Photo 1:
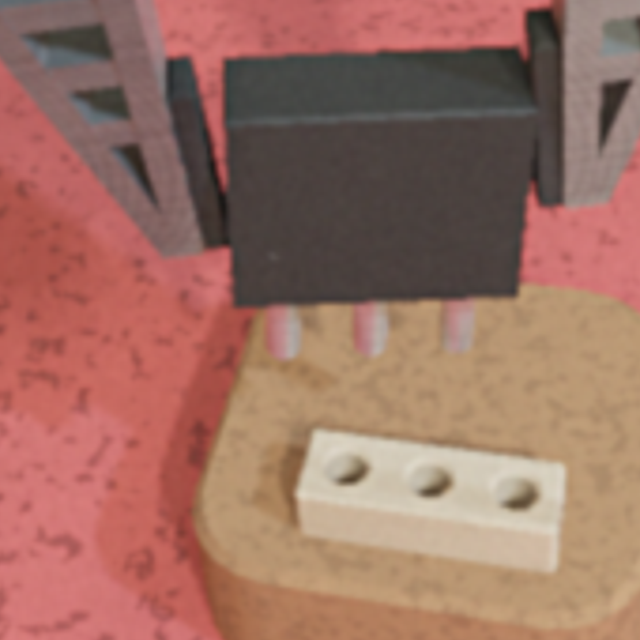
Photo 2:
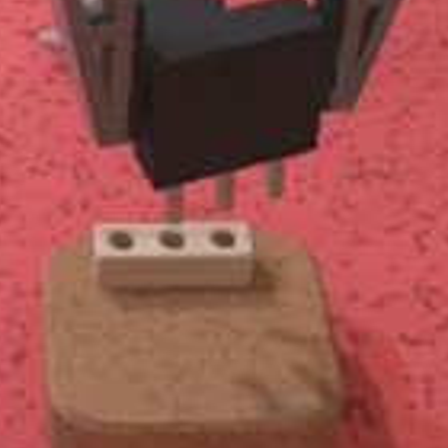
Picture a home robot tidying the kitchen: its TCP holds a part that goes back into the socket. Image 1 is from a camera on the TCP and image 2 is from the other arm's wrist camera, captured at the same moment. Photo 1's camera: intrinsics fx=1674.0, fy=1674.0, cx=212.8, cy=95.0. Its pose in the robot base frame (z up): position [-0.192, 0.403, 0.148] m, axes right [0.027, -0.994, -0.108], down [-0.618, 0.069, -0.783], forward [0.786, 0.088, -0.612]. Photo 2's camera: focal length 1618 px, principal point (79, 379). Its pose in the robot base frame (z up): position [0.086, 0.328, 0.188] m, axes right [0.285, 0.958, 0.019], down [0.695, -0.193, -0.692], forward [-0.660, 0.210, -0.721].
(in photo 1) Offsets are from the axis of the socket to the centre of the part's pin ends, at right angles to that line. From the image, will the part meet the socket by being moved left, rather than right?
No

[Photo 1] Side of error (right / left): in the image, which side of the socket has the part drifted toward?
Left

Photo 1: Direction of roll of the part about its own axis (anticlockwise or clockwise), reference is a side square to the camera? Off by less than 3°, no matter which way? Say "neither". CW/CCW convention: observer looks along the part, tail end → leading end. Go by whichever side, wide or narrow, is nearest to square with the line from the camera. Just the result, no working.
anticlockwise

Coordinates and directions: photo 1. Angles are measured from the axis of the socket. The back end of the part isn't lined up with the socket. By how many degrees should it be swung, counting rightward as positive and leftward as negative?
-4°

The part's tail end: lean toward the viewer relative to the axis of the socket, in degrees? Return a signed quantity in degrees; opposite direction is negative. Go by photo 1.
1

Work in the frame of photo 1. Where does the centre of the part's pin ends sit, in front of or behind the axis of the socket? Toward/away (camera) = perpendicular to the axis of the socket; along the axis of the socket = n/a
behind

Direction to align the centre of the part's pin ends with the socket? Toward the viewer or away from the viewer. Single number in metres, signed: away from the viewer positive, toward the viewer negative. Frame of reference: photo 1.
-0.0068

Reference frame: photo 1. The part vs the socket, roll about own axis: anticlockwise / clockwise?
anticlockwise

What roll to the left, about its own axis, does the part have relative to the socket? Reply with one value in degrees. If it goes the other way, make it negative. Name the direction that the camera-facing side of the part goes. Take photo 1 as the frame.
-16

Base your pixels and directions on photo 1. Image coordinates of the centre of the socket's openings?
(429, 477)

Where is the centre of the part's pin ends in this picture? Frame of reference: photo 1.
(369, 343)

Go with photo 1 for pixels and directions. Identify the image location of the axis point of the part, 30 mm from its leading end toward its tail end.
(375, 92)

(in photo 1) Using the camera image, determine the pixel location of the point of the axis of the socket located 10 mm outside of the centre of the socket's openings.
(426, 406)

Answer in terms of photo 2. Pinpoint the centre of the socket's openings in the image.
(173, 238)

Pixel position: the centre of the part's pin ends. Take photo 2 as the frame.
(223, 205)

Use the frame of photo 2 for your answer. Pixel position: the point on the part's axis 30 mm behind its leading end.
(227, 34)

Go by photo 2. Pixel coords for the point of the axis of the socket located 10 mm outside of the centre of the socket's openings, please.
(178, 188)

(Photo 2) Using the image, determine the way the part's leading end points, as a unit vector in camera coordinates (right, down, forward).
[0.05, 0.69, 0.72]

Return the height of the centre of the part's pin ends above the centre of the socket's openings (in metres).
0.0113 m

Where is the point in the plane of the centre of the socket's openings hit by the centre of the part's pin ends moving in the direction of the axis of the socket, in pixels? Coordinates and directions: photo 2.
(217, 262)

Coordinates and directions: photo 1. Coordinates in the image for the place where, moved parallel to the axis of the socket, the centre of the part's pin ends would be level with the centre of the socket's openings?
(375, 423)

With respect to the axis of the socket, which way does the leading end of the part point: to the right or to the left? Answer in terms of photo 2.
right

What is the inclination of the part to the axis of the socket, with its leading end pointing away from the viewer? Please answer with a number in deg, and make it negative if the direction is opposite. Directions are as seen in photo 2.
1
